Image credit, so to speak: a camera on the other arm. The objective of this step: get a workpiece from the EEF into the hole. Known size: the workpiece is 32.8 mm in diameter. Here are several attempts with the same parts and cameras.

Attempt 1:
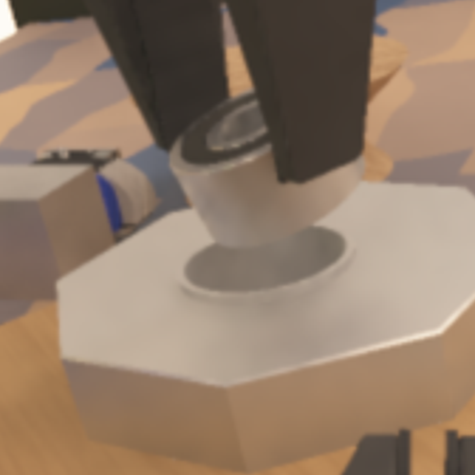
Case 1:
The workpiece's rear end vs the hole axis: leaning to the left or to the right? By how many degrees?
15° left

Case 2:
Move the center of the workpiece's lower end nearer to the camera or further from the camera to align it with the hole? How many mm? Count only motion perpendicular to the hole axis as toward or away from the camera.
8.3 mm further

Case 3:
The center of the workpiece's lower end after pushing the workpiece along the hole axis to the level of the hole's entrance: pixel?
(300, 265)

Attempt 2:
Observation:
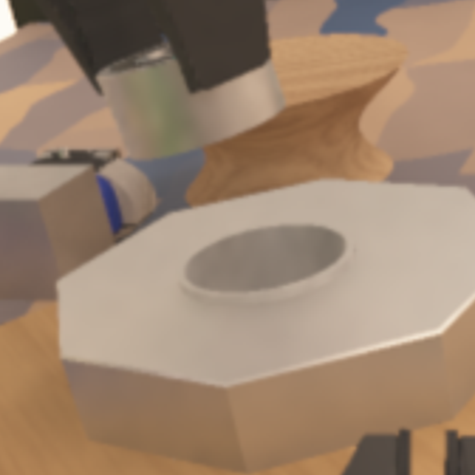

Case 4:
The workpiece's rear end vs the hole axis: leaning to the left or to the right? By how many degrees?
8° left

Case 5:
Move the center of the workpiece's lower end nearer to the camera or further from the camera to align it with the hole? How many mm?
9.2 mm nearer

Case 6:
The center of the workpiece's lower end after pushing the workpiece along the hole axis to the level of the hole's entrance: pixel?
(234, 246)

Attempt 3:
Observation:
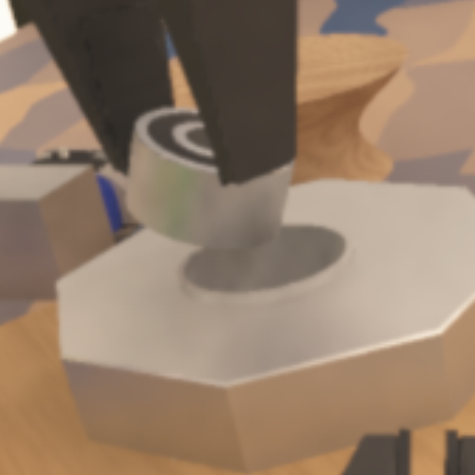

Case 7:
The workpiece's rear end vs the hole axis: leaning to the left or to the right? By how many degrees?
20° right

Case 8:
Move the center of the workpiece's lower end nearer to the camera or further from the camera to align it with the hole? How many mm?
16.3 mm nearer

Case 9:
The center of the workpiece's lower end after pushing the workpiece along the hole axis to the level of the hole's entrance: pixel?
(211, 238)

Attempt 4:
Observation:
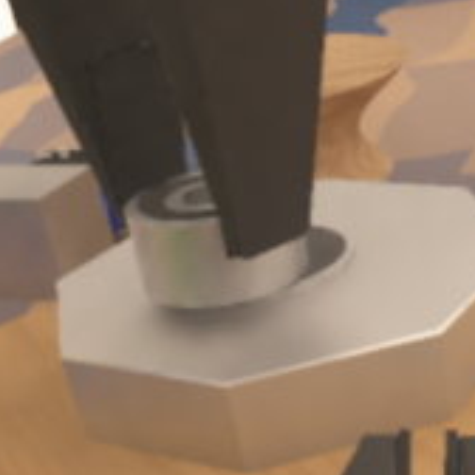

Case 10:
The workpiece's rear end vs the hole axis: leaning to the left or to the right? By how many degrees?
1° right

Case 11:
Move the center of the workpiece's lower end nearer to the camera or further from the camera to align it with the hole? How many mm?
5.6 mm further

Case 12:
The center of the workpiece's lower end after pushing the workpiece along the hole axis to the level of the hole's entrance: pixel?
(226, 275)
